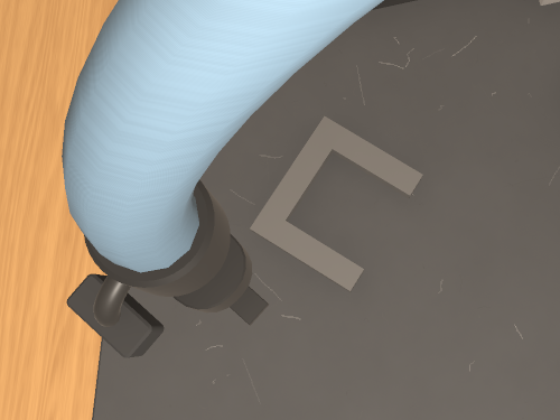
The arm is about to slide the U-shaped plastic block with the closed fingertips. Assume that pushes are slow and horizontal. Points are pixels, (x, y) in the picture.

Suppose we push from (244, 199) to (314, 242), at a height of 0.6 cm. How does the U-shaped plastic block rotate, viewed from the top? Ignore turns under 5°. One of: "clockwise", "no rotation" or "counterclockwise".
counterclockwise
